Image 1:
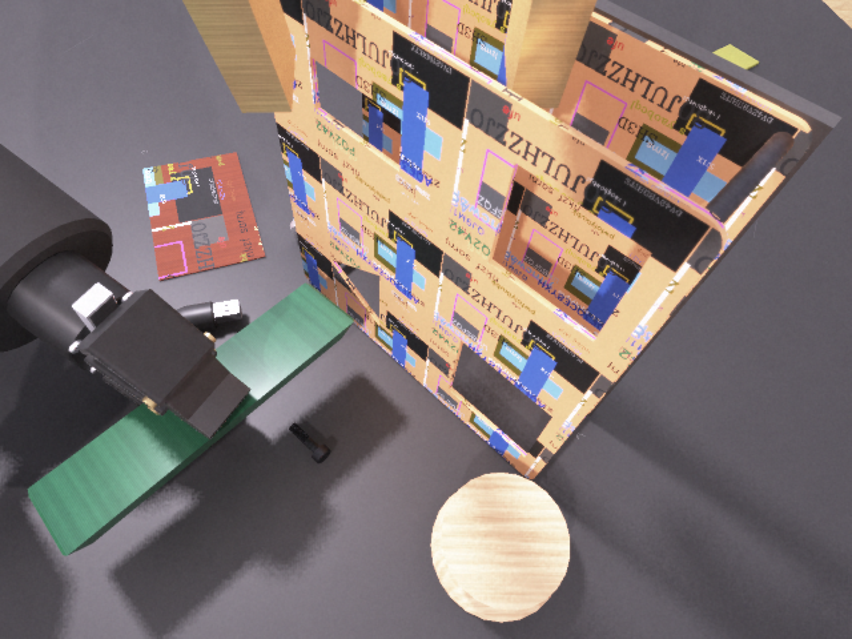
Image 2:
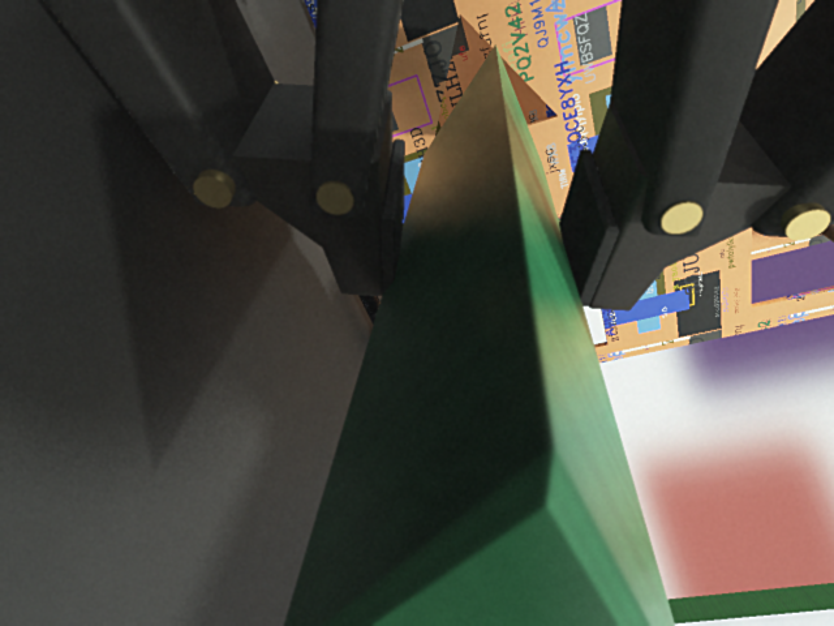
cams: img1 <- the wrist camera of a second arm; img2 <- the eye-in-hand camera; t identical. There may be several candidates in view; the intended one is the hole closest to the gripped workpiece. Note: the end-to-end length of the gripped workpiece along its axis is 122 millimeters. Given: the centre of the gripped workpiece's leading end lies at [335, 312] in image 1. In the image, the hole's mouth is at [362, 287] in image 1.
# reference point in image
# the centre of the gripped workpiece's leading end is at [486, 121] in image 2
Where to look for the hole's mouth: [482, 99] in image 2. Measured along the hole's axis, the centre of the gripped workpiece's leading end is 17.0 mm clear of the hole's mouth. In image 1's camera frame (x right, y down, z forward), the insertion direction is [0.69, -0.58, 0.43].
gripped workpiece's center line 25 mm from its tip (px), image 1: [288, 349]
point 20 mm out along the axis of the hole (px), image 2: [485, 116]
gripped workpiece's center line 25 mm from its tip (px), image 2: [487, 152]
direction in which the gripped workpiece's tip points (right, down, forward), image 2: [0.11, -0.57, 0.81]
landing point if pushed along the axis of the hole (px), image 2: [483, 106]
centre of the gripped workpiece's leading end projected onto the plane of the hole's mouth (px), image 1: [365, 290]

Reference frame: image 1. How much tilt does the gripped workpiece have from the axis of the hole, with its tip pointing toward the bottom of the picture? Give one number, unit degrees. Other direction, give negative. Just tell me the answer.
-1

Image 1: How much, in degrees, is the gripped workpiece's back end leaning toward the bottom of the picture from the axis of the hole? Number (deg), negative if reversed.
1

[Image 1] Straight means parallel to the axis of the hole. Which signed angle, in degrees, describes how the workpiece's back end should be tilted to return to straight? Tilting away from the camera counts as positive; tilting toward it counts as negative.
-2°

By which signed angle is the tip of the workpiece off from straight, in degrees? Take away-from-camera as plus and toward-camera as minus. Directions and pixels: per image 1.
-2°

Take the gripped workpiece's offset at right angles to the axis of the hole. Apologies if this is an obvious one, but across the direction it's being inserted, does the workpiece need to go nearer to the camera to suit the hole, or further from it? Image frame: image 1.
further

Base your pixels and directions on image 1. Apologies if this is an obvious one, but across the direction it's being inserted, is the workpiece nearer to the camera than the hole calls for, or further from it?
nearer

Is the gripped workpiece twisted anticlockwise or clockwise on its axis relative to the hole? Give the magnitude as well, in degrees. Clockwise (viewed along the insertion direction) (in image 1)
22° clockwise
